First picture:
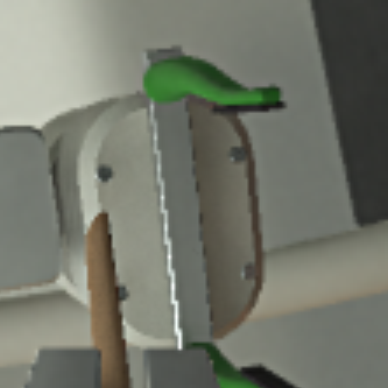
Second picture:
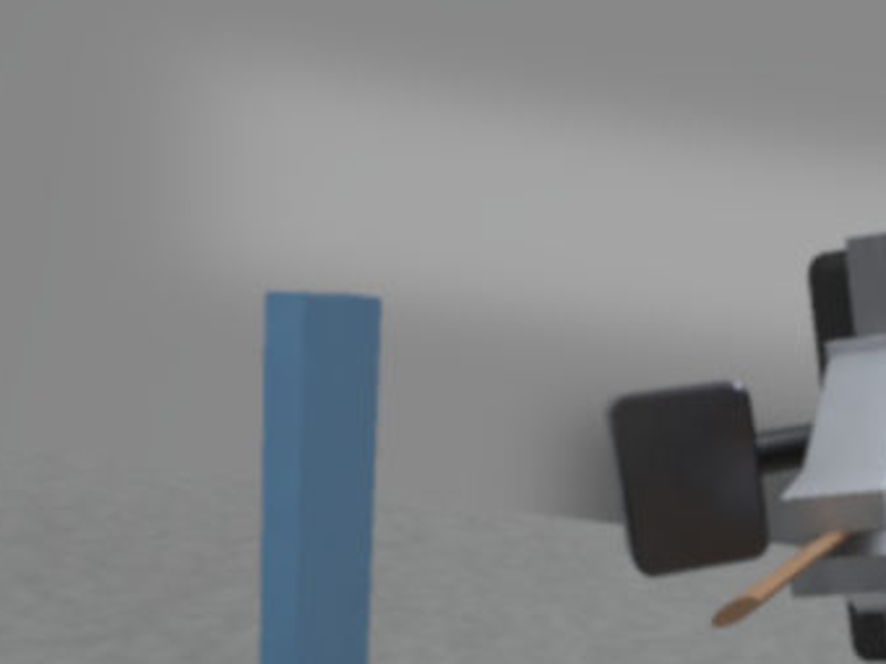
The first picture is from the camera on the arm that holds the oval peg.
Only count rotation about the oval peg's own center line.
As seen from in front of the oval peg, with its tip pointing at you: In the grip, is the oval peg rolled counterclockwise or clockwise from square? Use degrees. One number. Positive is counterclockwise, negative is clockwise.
24
